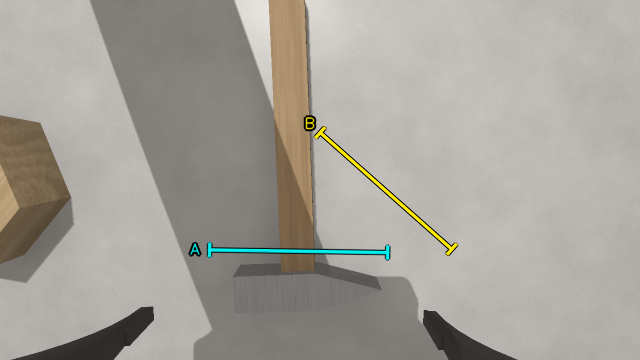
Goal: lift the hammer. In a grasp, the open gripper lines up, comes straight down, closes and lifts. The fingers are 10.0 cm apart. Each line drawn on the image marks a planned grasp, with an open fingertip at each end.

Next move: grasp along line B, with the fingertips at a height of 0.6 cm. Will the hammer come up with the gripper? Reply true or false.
false
